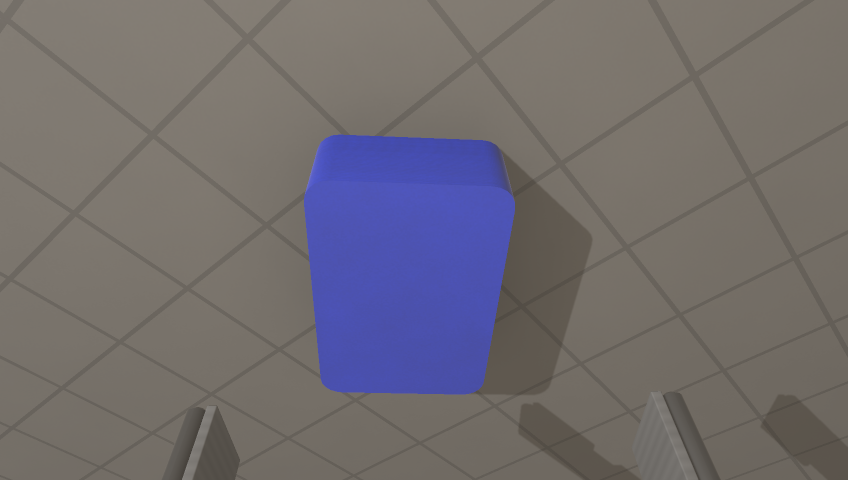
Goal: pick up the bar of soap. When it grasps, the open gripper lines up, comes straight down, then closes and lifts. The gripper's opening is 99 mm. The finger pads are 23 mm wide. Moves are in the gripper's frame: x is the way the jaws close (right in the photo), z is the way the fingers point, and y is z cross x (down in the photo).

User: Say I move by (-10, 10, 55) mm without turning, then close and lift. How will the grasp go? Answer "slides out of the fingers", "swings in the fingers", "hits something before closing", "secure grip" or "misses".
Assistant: secure grip

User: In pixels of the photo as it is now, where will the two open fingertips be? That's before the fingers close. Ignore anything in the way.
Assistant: (251, 305) and (550, 295)

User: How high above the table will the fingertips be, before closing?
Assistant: 24 mm
